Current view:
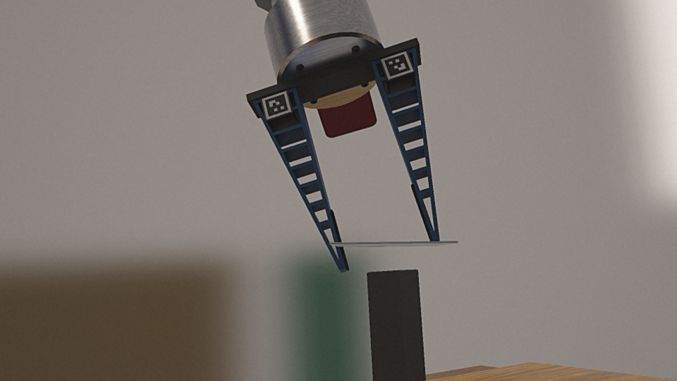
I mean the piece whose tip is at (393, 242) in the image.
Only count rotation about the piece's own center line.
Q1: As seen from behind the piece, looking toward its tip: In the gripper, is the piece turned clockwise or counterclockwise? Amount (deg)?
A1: 16.5° counterclockwise
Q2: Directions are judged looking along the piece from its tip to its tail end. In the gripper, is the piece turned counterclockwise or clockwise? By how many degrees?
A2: 16.5° clockwise
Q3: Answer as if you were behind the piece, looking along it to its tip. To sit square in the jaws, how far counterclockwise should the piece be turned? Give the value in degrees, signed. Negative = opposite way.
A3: -16.5
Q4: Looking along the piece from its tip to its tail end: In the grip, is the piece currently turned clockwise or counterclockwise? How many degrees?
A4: 16.5° clockwise
